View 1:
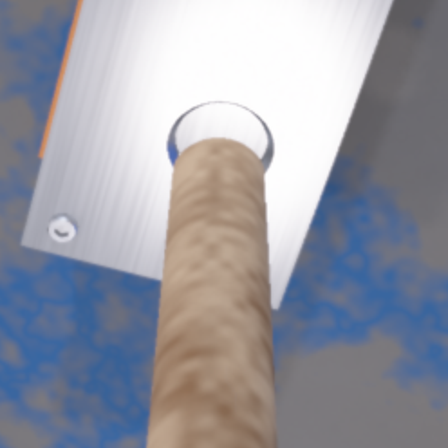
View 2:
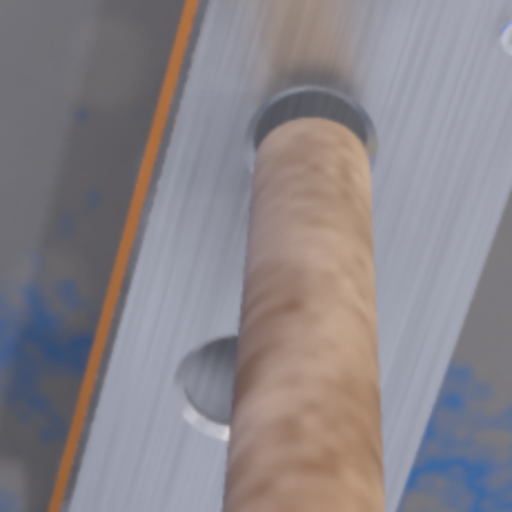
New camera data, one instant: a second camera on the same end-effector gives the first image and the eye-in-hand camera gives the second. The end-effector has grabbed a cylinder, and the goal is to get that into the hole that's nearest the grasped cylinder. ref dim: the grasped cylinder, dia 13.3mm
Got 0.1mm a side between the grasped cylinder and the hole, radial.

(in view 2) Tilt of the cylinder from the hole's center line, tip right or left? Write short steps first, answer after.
Tip at [311, 168]
50 mm back along its center line: [304, 493]
If it were straight, that would be at [321, 472]
The difference has a component of 17.9 px left
At about 12.16 px/mm, that's 17.9 / 12.16 = 1.5 mm
Its tail end leans asin(1.5 / 50) = 2° that way, so its tip points right
Answer: right
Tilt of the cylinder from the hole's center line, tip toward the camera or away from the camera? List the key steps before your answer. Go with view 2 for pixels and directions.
Tip at [311, 168]
50 mm back along its center line: [304, 493]
If it were straight, that would be at [321, 472]
The difference has a component of 21.2 px away from the camera
At about 10.02 px/mm, that's 21.2 / 10.02 = 2.1 mm
Its tail end leans asin(2.1 / 50) = 2° that way, so its tip points toward the camera
Answer: toward
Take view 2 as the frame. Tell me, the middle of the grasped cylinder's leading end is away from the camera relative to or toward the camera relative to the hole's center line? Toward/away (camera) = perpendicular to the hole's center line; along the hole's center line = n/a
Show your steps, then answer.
View 2: tip at [311, 168], hole at [310, 146]
View 1: tip at [218, 178], hole at [220, 147]
Let g be the gap along the axis, d the offset away from view 2's camera, and s the offset to the right in view 2
s ≈ 0.0 mm
In view 2 it looks 2.5 mm out along the axis: 0.48 g + 0.88 d = 2.5
In view 1 it looks 4.2 mm out along the axis: 0.55 g - 0.83 d + 0.07 s = 4.2
Solving: g = 6.5 mm, d = -0.7 mm
Answer: toward
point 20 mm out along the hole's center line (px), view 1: [214, 232]
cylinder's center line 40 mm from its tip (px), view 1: [213, 375]
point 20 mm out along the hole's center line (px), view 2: [313, 238]
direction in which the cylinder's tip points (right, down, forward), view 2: [0.02, -0.35, 0.94]
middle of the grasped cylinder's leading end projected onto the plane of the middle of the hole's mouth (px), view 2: [311, 141]
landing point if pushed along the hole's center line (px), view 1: [220, 152]
